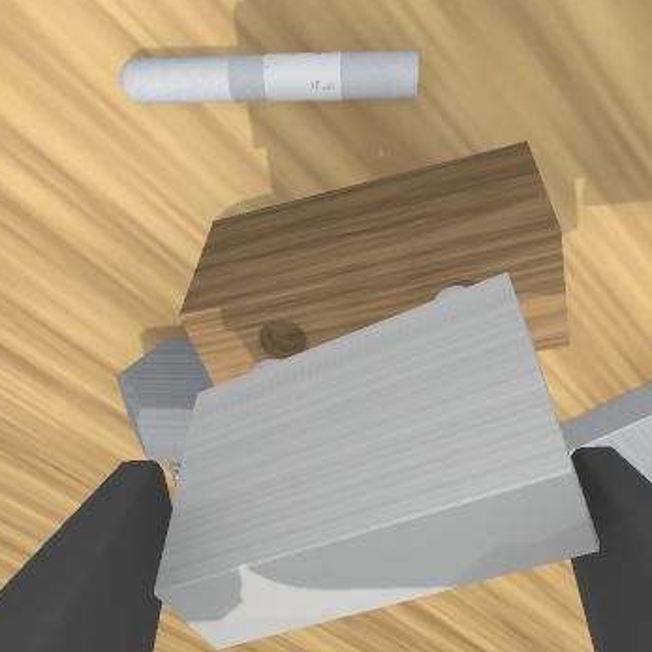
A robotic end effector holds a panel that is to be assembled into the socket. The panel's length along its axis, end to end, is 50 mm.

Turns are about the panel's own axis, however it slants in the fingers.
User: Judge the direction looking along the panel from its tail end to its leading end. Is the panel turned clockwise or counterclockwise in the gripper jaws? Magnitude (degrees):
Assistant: 23° counterclockwise

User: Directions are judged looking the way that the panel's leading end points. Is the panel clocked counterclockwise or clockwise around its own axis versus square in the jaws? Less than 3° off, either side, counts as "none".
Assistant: Counterclockwise
